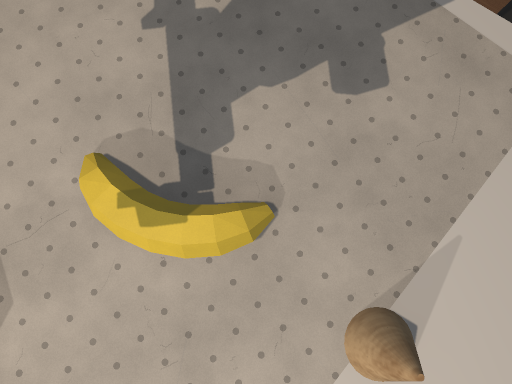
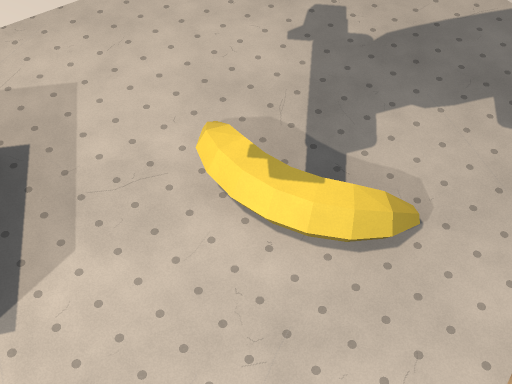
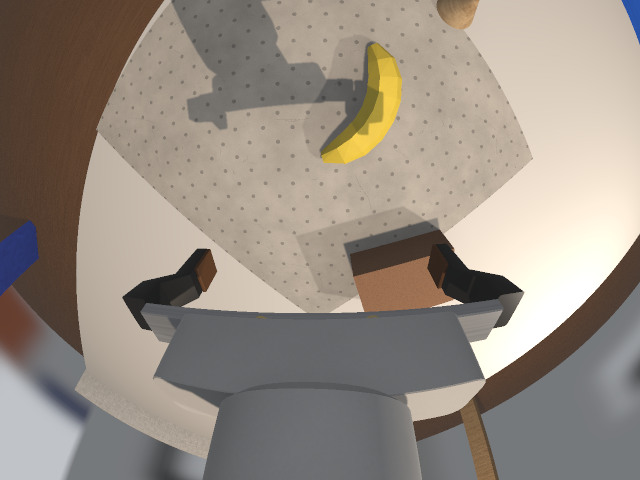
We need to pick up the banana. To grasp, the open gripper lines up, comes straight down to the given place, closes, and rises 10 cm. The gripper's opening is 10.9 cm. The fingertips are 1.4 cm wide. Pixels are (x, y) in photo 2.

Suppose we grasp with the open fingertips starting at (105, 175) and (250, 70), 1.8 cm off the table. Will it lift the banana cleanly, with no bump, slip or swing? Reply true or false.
false
